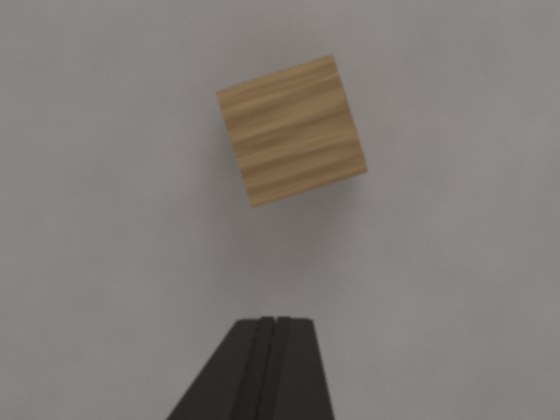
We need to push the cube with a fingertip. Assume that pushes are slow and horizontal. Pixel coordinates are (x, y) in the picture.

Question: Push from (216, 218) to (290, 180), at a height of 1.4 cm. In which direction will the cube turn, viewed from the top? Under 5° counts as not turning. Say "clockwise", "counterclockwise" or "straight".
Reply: counterclockwise

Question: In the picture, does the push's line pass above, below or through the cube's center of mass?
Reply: Below it

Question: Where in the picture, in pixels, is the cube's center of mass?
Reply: (295, 125)
